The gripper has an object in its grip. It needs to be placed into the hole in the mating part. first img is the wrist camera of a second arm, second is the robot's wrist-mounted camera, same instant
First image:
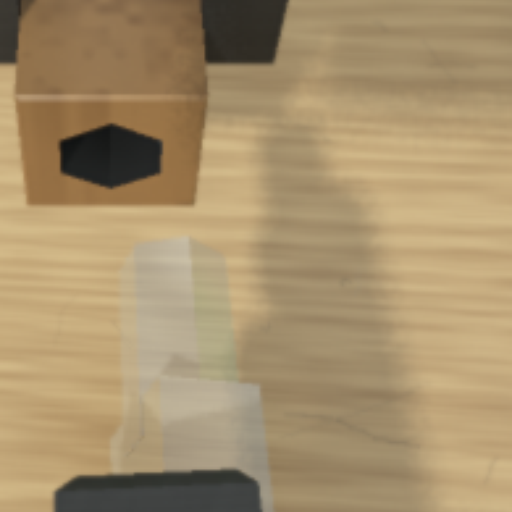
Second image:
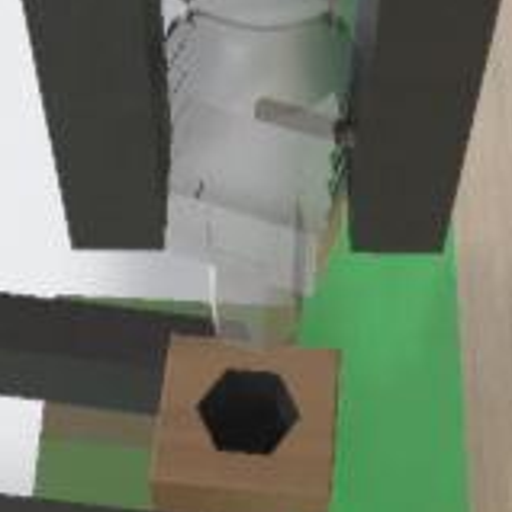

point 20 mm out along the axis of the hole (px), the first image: (111, 355)
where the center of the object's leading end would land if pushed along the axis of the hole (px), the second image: (254, 366)
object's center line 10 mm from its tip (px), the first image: (178, 368)
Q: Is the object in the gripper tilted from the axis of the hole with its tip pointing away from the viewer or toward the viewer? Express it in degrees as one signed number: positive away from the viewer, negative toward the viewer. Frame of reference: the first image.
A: 0
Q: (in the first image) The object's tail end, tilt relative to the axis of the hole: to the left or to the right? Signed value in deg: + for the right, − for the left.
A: 1
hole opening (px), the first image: (111, 157)
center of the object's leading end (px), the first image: (171, 261)
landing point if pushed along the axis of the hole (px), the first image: (166, 158)
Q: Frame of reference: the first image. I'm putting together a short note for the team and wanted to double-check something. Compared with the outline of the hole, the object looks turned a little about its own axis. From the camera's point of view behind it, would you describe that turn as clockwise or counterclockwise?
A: Clockwise
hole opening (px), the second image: (248, 411)
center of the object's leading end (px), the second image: (255, 316)
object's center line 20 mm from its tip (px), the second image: (256, 201)
